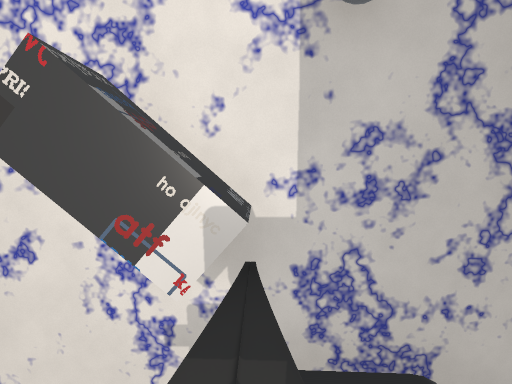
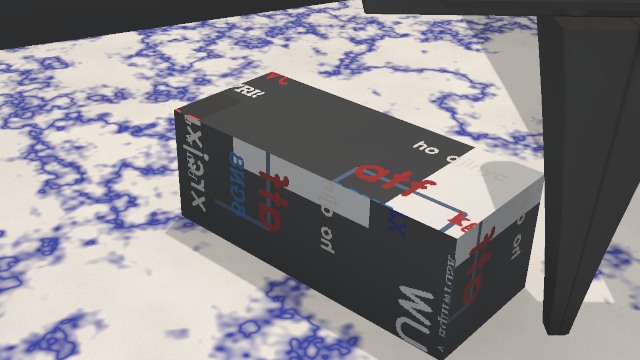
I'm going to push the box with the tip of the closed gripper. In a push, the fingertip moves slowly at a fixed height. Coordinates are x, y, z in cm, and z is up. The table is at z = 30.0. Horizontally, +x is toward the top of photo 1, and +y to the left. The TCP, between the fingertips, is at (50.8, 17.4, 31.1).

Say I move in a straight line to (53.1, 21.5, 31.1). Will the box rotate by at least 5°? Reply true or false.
true

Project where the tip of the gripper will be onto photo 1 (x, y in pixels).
(182, 227)

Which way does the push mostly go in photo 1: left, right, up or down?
left

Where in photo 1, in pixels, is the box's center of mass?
(134, 173)
